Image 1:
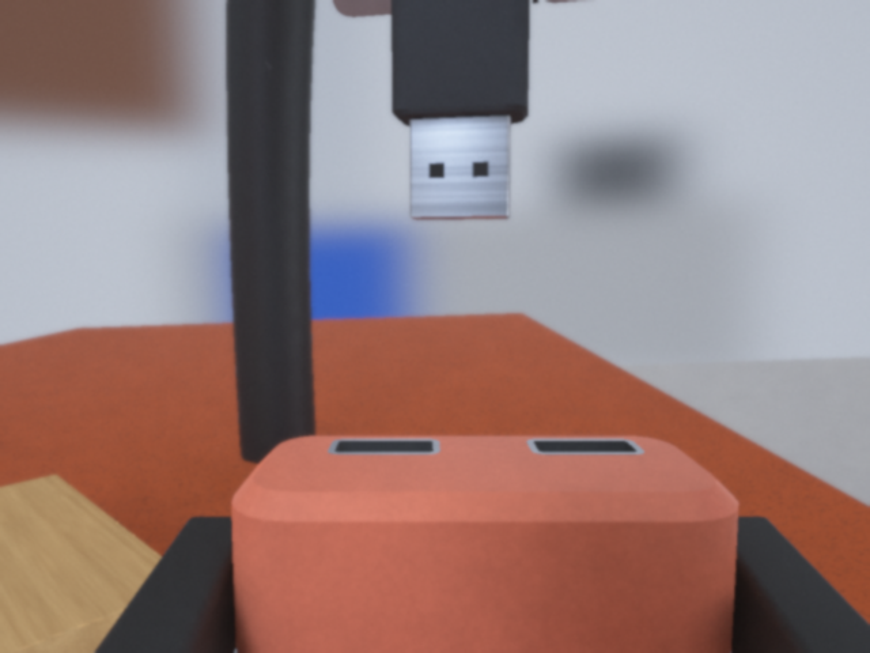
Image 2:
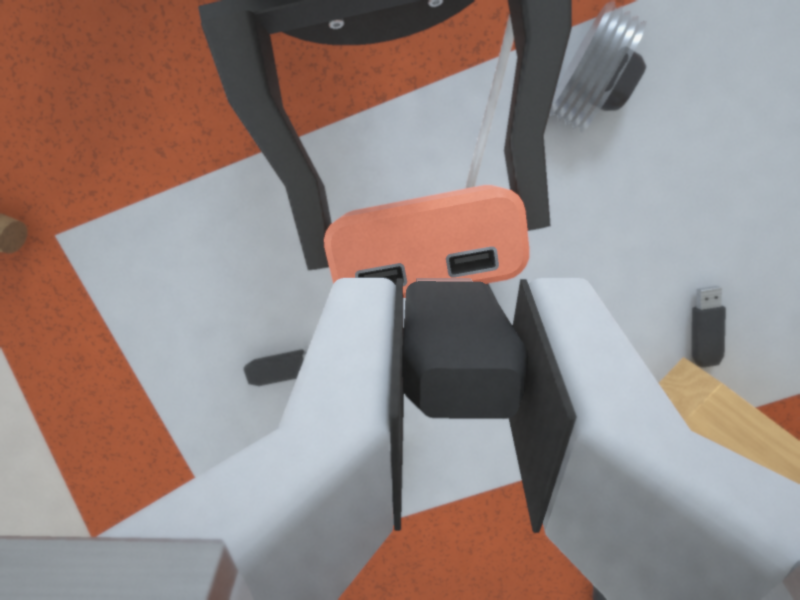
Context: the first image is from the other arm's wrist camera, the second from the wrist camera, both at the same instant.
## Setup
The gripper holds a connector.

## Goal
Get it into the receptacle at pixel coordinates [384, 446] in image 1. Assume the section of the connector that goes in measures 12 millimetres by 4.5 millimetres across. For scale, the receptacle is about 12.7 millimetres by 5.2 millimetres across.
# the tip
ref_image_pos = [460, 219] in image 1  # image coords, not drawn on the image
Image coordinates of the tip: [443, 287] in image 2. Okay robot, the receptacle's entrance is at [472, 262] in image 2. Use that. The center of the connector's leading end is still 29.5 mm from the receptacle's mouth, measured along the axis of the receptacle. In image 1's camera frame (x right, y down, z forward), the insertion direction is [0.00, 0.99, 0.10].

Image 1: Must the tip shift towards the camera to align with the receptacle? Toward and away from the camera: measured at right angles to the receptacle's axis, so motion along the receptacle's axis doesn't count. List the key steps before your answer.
Image 1: tip at [460, 219], receptacle at [384, 446]
Image 2: tip at [443, 287], receptacle at [472, 262]
Let g be the gap along the axis, d the offset away from image 1's camera, and s the offset to the right in image 1
s ≈ 9.7 mm
In image 1 it looks 27.5 mm out along the axis: 0.96 g + 0.29 d - 0.02 s = 27.5
In image 2 it looks 1.5 mm out along the axis: 0.24 g + 0.91 d - 0.35 s = 1.5
Solving: g = 29.6 mm, d = -2.4 mm
Final answer: No
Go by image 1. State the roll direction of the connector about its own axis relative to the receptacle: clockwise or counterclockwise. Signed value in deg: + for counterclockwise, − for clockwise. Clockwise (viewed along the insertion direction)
-10
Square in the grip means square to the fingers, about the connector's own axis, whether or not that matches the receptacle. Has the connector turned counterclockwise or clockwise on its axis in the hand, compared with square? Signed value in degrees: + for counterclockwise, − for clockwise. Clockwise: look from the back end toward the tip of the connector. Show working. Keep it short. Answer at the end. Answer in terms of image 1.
Across its tip, its midline runs from [413, 219] to [509, 218]
Square in the fingers, that would run from [413, 219] to [509, 218]
So it's rolled about 0°
Final answer: 0
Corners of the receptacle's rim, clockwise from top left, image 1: [339, 441], [432, 441], [433, 452], [333, 452]
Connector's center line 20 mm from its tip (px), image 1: [461, 51]
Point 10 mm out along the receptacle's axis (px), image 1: [384, 371]
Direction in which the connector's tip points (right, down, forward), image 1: [0.00, 0.99, 0.10]
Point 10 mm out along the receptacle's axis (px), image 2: [477, 269]
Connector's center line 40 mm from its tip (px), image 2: [462, 362]
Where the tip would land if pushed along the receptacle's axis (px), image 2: [436, 260]
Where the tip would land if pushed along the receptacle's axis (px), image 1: [459, 451]
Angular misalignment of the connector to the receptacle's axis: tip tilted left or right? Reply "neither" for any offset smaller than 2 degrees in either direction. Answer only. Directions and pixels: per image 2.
neither
